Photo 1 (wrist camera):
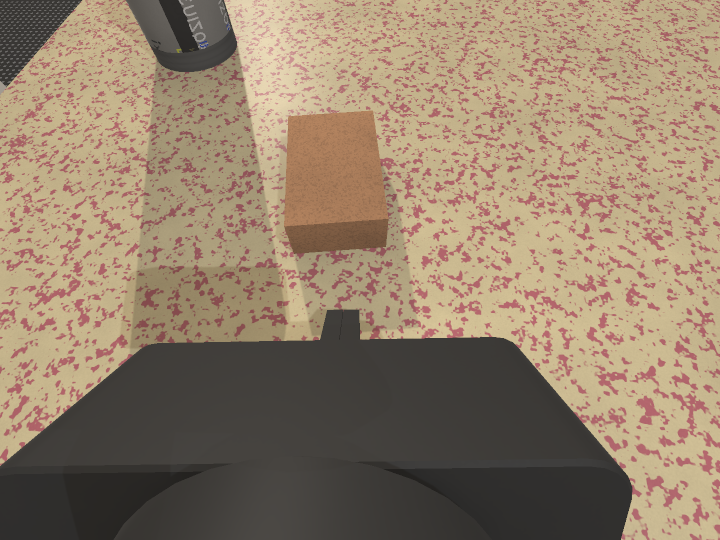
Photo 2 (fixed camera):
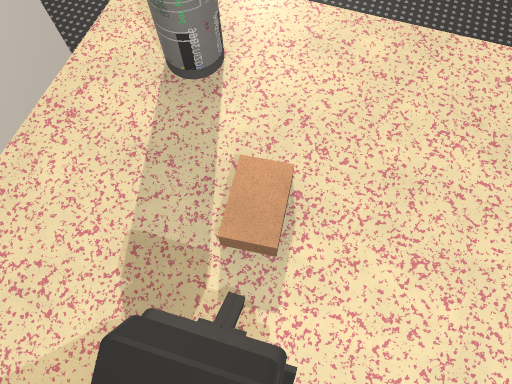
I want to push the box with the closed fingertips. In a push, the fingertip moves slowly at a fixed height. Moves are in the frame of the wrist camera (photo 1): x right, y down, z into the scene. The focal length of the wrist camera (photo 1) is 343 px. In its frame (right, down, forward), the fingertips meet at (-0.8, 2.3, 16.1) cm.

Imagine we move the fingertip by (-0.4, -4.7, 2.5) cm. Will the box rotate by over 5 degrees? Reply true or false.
false

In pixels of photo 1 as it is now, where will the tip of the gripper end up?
(338, 225)
